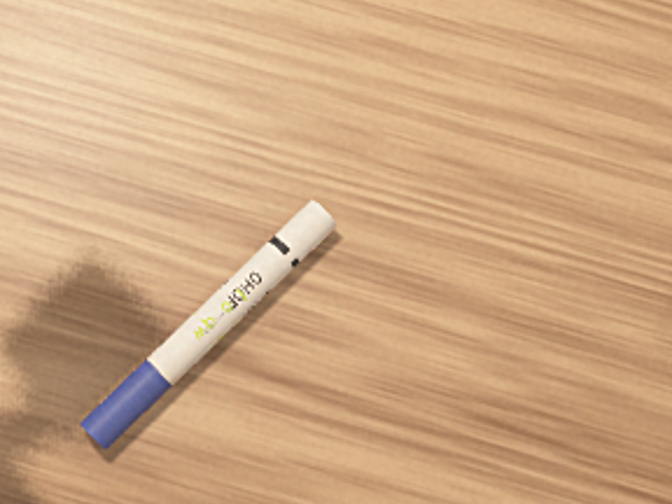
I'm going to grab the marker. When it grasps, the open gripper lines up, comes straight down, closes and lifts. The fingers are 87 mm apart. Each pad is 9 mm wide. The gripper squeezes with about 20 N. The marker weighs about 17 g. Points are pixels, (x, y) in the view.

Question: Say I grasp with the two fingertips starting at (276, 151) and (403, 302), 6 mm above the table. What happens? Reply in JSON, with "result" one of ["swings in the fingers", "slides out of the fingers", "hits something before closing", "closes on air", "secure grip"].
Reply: {"result": "secure grip"}
